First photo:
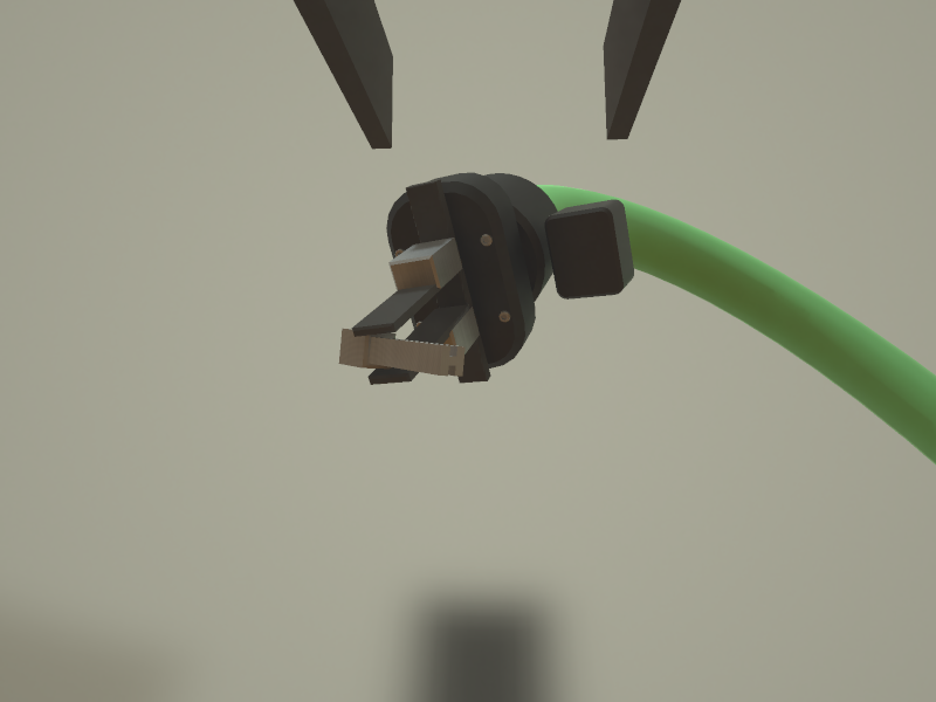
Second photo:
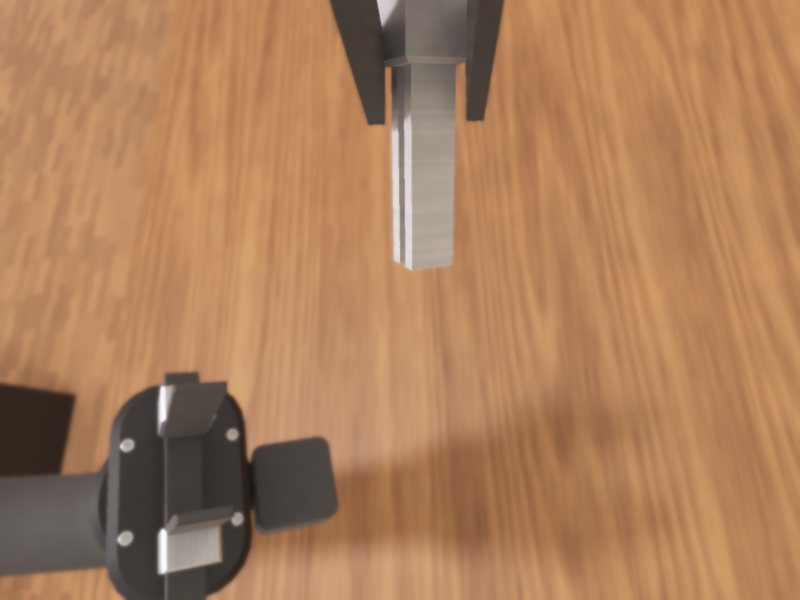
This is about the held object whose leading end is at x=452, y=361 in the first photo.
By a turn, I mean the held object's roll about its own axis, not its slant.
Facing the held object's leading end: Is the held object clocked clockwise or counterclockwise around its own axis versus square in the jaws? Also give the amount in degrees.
27.6° clockwise

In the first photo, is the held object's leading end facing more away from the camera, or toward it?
toward
